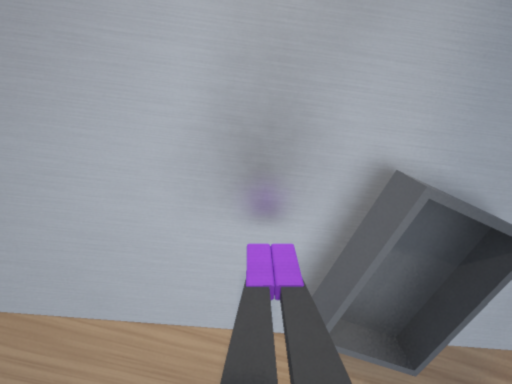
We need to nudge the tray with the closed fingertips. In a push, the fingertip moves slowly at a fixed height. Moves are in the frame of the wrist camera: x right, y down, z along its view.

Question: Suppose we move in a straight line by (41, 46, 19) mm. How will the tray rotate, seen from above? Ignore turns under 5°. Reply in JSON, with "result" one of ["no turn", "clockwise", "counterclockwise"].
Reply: {"result": "counterclockwise"}
